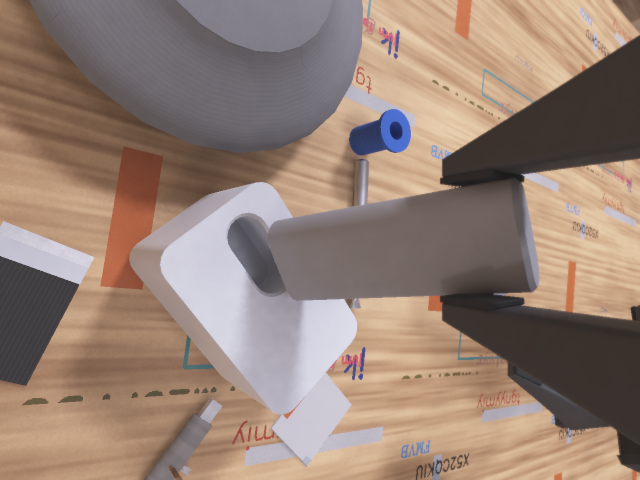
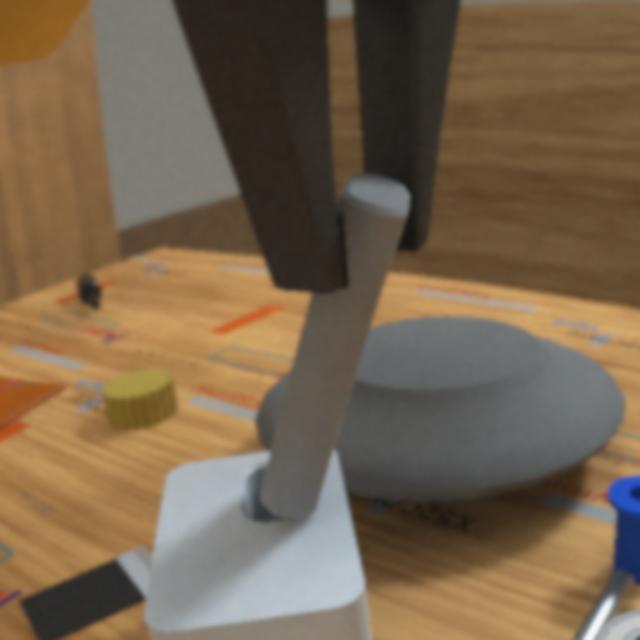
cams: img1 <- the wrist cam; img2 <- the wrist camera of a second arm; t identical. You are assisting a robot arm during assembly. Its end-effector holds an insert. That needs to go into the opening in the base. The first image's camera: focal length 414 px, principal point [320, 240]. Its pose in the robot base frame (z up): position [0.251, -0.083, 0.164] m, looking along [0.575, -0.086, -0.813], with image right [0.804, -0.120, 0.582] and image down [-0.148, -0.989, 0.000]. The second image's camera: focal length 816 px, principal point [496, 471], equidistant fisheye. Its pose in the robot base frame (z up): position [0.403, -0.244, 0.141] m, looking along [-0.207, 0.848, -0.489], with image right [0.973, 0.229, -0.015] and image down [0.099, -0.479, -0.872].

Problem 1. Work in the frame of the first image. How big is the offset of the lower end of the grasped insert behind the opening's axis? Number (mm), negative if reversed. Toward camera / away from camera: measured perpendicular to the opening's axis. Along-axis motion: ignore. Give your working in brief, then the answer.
The first image: tip at [286, 261], opening at [261, 255]
The second image: tip at [291, 486], opening at [272, 488]
Let g be the gap along the axis, d the offset away from the first image's camera, and s the offset downward in the first image
s ≈ 1.2 mm
In the first image it looks 8.4 mm out along the axis: 0.46 g + 0.89 d - 0.01 s = 8.4
In the second image it looks -0.3 mm out along the axis: 0.87 g - 0.35 d - 0.34 s = -0.3
Solving: g = 3.3 mm, d = 7.8 mm
Final answer: +7.8
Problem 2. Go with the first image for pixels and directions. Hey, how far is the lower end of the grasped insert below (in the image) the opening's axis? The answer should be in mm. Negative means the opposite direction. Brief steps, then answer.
Tip at [286, 261], opening at [261, 255]
Gap along the axis ≈ 3.2 mm
Pushed straight in, it lands at [281, 260]
Its miss has a component of 3.6 px toward the bottom of the picture
Scale that way ≈ 3.07 px/mm
Offset = 3.6 / 3.07 = 1.2 mm
Final answer: +1.2
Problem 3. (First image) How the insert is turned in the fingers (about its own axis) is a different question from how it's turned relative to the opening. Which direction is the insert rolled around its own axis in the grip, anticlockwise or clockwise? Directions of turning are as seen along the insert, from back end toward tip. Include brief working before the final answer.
Across its tip, its midline runs from [273, 226] to [299, 294]
Square in the fingers, that would run from [283, 223] to [290, 299]
So it's rolled about 25° anticlockwise
Final answer: anticlockwise
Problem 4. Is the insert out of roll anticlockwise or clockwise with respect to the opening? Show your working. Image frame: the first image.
Across its tip, its midline runs from [273, 226] to [299, 294]
Matched to the opening, that would run from [269, 229] to [303, 290]
So it's rolled about 10° clockwise
Final answer: clockwise
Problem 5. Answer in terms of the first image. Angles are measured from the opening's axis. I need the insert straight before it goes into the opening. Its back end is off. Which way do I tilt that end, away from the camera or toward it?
Toward the camera.
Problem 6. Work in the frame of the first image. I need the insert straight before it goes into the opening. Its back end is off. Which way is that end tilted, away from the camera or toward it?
Away from the camera.
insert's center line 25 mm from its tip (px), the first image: [353, 254]
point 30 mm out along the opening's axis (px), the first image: [314, 259]
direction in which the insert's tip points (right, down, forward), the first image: [-0.82, 0.11, 0.56]
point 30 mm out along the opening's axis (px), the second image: [253, 372]
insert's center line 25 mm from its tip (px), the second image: [317, 393]
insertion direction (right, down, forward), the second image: [0.01, 0.87, 0.49]
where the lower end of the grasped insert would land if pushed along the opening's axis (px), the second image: [293, 498]
